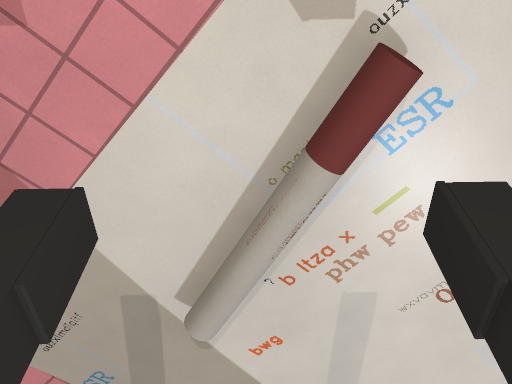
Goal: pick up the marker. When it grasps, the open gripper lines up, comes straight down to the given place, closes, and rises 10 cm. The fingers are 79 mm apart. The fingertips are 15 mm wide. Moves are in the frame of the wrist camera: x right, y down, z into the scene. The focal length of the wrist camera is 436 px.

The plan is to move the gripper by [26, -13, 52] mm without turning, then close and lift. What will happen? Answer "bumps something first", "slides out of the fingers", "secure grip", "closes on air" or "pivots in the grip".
secure grip
